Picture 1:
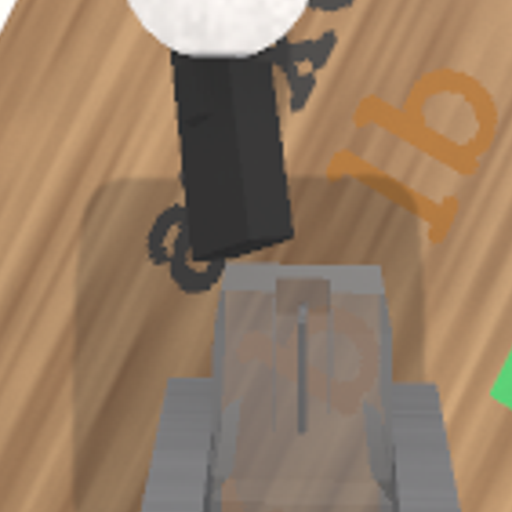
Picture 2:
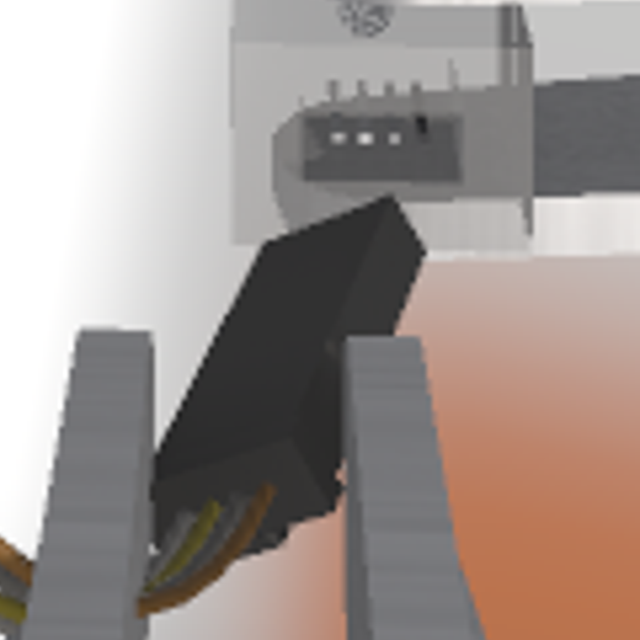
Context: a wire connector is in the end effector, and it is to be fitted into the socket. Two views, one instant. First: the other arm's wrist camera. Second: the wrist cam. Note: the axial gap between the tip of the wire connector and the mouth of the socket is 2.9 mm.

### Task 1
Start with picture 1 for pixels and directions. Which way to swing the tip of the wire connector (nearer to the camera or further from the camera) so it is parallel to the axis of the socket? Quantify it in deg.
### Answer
further, 19°
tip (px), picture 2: (345, 244)
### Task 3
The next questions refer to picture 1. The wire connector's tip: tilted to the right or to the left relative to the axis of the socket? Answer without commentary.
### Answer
right
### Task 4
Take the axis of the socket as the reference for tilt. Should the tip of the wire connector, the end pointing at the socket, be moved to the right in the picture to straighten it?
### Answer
No
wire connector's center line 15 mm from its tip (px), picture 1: (222, 78)
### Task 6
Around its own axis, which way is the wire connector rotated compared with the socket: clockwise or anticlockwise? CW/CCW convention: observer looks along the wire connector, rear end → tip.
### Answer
anticlockwise
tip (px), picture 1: (242, 251)
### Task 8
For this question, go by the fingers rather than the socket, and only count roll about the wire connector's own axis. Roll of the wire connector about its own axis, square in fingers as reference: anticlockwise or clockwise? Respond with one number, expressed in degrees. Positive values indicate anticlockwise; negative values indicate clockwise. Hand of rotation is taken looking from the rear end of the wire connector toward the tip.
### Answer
33
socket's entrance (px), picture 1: (302, 295)
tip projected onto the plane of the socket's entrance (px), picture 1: (241, 286)
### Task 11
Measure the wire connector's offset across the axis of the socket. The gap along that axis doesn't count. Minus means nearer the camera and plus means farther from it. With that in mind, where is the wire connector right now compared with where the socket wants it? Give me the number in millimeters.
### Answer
+2.7 mm
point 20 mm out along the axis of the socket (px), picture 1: (304, 56)
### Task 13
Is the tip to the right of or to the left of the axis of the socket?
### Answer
left
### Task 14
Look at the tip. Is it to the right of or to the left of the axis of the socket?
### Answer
left
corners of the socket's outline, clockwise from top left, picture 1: (276, 277), (329, 278), (331, 315), (274, 313)
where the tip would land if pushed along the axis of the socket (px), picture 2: (343, 223)
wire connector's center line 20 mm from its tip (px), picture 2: (252, 445)
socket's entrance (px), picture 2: (381, 148)
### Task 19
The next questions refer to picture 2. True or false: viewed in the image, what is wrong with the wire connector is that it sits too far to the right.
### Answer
False
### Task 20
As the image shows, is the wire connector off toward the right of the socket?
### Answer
No
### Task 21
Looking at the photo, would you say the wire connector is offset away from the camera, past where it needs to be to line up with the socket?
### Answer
Yes
